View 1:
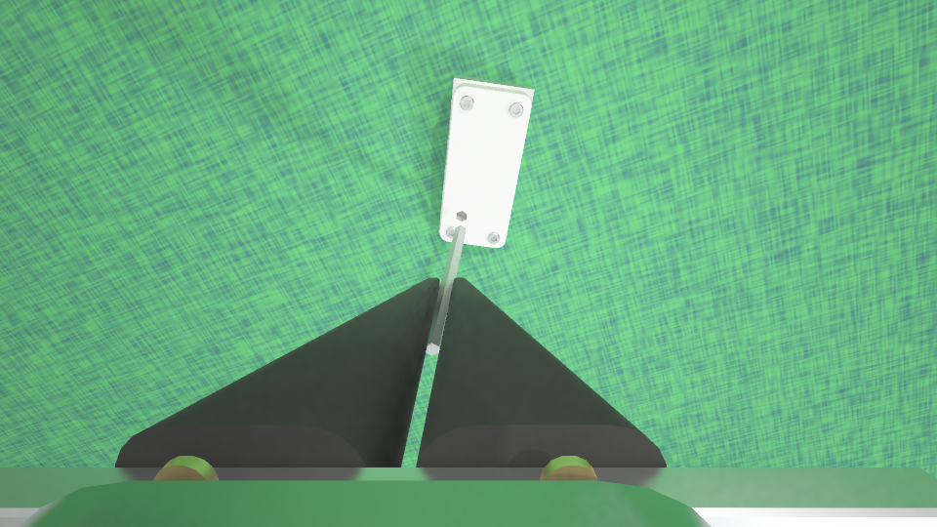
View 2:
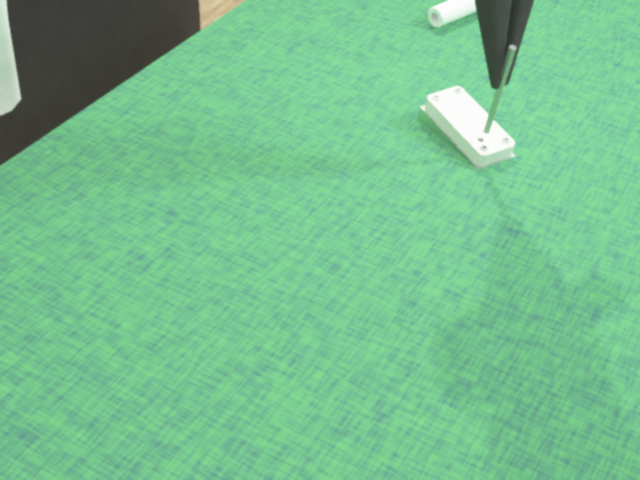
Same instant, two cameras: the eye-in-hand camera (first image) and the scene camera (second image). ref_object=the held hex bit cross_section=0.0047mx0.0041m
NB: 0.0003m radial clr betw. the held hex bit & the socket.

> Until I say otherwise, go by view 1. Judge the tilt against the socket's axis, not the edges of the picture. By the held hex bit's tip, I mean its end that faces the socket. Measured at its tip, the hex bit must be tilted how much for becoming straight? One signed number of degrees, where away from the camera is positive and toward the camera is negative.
+2°

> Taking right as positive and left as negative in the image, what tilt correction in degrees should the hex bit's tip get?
-2°

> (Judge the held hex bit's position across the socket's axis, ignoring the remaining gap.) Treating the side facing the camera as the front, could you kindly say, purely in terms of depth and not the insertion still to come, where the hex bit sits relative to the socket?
Behind it
